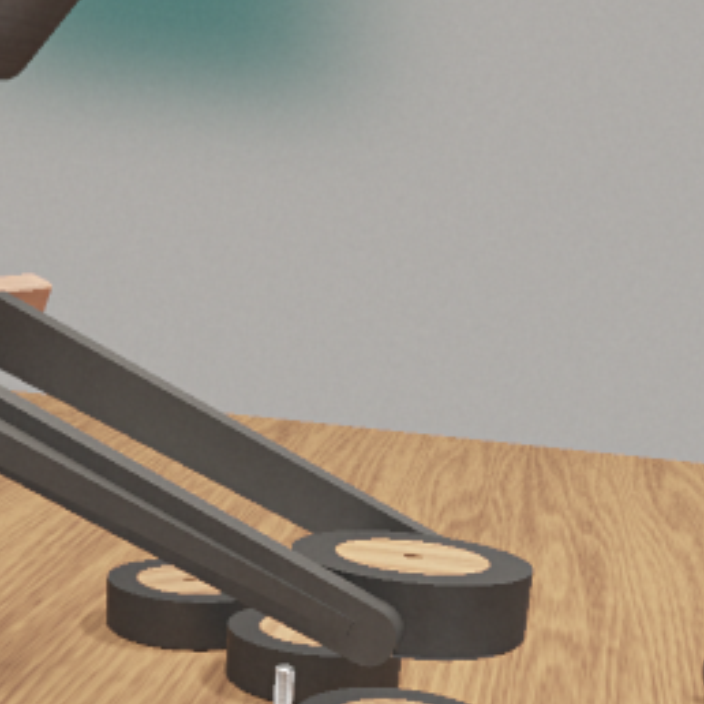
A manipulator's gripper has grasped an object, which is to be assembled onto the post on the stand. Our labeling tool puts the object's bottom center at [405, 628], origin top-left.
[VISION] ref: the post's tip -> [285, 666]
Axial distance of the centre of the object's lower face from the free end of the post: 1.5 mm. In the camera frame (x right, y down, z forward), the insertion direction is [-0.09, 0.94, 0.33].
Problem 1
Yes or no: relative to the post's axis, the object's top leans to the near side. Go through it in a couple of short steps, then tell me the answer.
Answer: If it were straight, the object would be seen about 73° from end-on
It's seen about 76° from end-on
Its top leans 76 - 73 = 3° to the far side, so its bottom points to the near side
Final answer: no
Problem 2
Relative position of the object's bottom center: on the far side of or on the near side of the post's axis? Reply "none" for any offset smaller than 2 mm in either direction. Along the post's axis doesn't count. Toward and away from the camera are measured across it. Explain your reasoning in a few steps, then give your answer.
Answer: Bottom at [405, 628], post at [285, 666]
Gap along the axis ≈ 1.5 mm
Pushed straight on, it lands at [404, 636]
Its miss has a component of 40.2 px to the far side
Scale that way ≈ 1.73 px/mm
Offset = 40.2 / 1.73 = 23.2 mm
Final answer: far side
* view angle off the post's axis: 72 degrees
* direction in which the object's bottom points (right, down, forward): [-0.10, 0.95, 0.29]
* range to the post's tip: 26.6 cm
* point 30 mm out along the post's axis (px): [297, 490]
